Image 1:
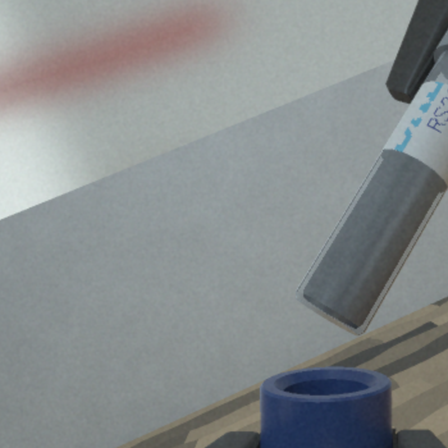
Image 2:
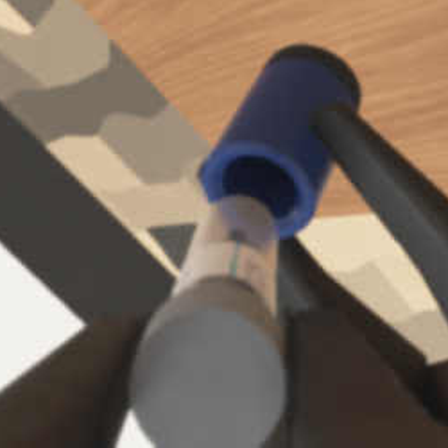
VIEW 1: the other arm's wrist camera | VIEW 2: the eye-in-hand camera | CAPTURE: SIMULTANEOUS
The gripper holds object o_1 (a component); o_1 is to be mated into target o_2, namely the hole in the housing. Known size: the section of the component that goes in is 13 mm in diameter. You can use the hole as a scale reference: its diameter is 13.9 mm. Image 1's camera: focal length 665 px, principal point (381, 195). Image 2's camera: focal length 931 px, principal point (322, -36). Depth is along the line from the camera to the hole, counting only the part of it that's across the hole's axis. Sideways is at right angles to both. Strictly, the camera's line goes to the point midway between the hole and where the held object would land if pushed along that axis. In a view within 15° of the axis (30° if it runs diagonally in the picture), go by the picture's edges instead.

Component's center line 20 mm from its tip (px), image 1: (389, 213)
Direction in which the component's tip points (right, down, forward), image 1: [-0.50, 0.83, -0.25]
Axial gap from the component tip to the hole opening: 10.2 mm
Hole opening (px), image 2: (257, 192)
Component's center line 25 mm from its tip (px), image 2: (227, 283)
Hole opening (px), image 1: (326, 381)
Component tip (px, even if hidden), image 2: (237, 234)
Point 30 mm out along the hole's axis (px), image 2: (186, 328)

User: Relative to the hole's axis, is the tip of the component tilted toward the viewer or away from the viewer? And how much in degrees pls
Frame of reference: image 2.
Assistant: 33.8° away

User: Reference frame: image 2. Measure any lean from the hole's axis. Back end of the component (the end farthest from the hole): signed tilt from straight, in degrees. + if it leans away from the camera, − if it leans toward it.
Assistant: -33.8°

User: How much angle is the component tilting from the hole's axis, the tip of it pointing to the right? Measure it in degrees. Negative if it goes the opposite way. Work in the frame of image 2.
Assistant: -4.3
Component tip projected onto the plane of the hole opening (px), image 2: (258, 193)
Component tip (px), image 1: (327, 317)
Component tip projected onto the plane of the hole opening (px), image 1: (327, 381)
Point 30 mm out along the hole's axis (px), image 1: (324, 193)

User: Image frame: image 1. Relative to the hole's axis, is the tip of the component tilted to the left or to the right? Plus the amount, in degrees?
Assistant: 31.8° left

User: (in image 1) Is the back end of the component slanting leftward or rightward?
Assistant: It slants rightward.
